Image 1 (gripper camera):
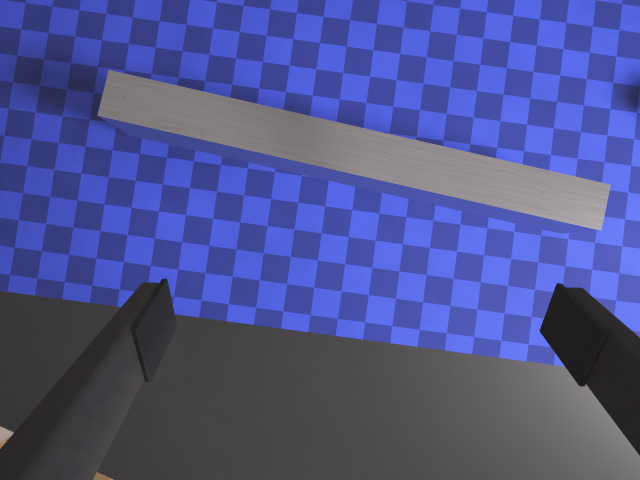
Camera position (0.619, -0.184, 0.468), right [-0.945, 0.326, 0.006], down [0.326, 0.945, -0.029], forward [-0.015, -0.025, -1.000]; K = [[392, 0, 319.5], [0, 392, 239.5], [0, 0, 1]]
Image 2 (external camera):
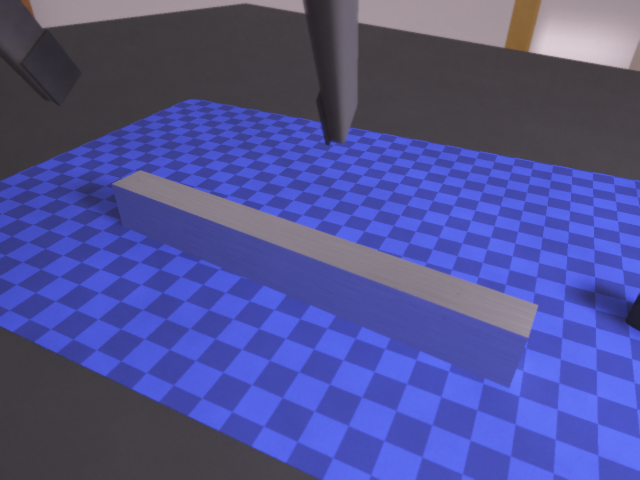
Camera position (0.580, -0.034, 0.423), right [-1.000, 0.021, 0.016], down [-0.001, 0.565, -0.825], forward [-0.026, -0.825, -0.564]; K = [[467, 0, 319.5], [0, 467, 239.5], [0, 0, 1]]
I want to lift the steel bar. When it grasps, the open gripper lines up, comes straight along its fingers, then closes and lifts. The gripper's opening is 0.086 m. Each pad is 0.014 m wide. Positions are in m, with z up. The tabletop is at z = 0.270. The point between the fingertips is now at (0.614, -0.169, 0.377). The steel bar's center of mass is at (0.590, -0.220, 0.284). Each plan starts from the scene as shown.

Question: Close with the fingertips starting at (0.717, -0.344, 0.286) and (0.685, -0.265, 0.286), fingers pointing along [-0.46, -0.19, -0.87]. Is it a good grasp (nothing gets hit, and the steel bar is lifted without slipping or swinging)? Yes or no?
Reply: No

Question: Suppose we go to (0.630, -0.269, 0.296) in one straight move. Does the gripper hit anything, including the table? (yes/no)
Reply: yes

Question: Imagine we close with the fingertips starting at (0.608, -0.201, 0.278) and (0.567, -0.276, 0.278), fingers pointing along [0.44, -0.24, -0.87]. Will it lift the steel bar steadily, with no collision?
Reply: Yes.

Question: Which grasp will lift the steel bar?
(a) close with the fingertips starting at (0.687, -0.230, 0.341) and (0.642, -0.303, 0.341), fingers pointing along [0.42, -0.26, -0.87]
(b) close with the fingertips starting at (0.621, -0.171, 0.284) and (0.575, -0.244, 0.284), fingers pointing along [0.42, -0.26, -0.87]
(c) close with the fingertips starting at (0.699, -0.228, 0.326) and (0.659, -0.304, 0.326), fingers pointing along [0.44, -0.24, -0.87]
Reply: (b)

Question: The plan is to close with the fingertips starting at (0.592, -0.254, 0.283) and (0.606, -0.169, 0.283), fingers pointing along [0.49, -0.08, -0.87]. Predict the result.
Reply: It swings in the fingers, since they grip too far from its center of mass.

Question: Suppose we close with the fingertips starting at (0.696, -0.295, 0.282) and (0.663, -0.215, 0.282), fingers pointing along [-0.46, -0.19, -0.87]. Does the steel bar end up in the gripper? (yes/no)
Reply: no
